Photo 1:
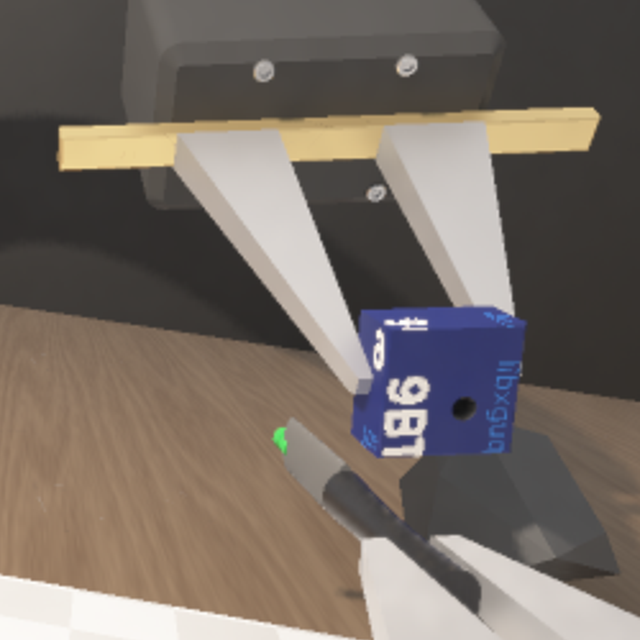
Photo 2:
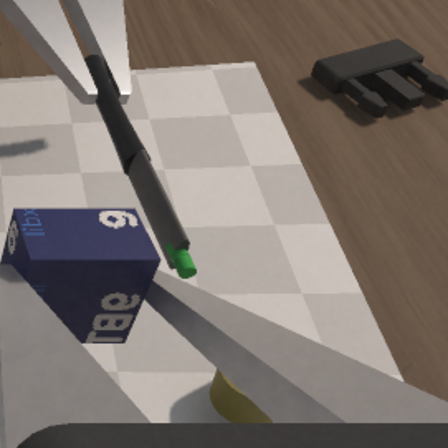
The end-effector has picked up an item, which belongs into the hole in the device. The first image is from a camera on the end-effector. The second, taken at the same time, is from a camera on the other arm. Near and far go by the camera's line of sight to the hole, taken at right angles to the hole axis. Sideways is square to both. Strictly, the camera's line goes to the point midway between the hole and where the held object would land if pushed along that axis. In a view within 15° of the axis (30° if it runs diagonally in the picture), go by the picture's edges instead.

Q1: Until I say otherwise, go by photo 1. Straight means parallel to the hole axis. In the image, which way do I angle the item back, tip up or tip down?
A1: Tip up
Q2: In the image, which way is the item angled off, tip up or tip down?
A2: Tip down
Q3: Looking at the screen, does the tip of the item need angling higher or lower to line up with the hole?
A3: Higher
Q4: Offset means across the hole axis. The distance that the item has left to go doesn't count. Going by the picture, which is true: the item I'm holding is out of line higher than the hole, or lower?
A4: lower
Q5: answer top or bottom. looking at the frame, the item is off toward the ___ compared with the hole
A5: bottom
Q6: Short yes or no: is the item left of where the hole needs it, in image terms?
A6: Yes
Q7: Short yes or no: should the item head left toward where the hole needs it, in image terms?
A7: No
